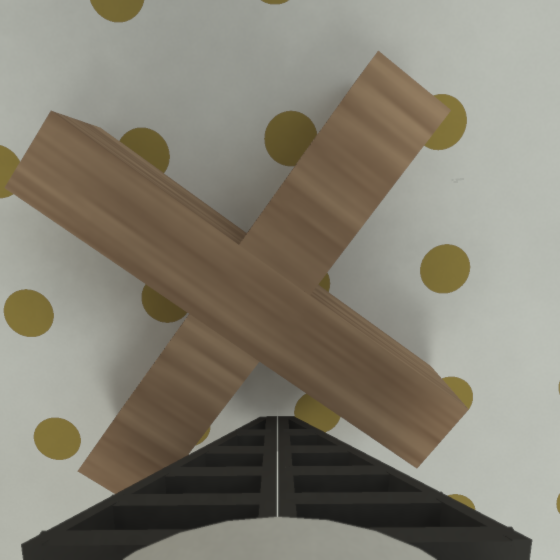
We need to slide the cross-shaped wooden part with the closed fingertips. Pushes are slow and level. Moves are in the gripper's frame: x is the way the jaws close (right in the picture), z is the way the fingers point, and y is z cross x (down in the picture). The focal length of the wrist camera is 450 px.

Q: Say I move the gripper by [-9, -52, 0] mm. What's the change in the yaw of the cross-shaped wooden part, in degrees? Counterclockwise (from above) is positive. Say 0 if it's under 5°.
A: 0
